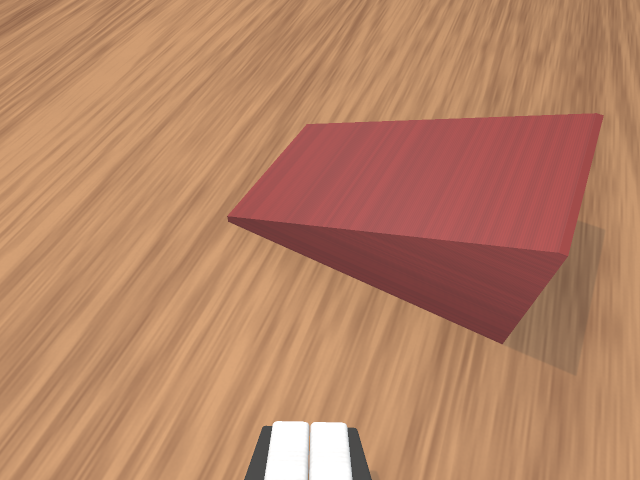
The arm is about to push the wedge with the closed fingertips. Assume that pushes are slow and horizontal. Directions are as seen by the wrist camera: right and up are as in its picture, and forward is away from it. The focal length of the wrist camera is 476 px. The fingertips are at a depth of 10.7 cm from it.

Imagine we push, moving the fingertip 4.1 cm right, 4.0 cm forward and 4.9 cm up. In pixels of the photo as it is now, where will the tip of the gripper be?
(446, 238)

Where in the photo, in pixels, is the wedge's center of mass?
(434, 204)

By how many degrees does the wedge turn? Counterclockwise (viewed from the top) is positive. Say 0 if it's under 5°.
20

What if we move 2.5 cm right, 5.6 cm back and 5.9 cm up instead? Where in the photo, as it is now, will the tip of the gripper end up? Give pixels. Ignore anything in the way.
(530, 145)
